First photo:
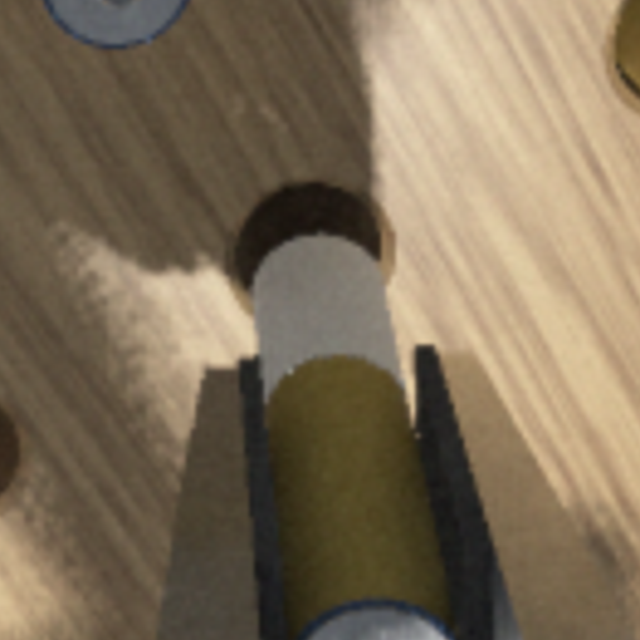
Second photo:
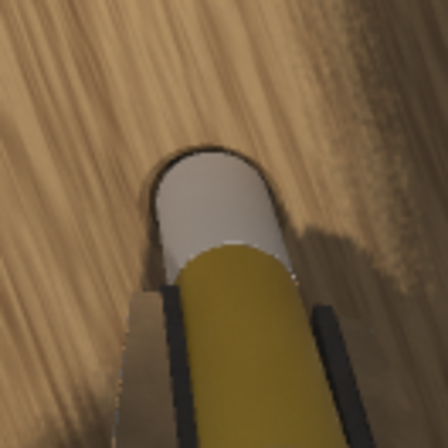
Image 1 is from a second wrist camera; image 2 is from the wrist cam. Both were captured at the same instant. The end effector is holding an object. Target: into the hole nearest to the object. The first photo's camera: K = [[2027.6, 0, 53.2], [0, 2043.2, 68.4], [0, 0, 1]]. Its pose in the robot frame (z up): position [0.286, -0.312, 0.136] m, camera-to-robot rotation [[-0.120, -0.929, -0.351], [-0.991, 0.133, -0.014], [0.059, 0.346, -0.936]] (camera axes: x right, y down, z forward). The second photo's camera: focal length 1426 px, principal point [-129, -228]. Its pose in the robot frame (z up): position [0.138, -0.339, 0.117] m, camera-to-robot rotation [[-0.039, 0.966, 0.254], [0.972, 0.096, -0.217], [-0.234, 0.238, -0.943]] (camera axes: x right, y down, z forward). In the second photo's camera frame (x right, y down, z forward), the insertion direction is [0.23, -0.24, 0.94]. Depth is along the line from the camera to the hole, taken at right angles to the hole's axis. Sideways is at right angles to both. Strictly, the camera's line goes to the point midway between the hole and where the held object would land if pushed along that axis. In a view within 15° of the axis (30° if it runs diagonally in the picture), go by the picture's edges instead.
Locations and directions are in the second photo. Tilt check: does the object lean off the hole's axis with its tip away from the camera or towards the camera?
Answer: away
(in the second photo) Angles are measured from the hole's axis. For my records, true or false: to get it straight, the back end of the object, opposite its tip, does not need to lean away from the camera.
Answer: False
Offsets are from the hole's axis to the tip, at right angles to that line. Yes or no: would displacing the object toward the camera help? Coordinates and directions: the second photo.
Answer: No
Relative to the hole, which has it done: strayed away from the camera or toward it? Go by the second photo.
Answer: toward
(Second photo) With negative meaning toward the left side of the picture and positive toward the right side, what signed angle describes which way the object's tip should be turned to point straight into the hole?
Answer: +6.5°
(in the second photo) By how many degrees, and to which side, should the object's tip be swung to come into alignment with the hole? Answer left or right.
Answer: 6.5 degrees, right
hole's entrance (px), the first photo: [310, 256]
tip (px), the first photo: [317, 290]
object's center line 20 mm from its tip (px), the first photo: [339, 437]
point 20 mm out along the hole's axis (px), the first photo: [360, 379]
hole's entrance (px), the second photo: [211, 210]
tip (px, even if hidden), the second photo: [212, 202]
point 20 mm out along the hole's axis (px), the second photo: [208, 337]
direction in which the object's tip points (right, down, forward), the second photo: [0.12, -0.18, 0.98]
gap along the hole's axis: 1.9 mm
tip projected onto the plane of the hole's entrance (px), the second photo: [212, 191]
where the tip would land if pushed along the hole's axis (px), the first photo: [313, 279]
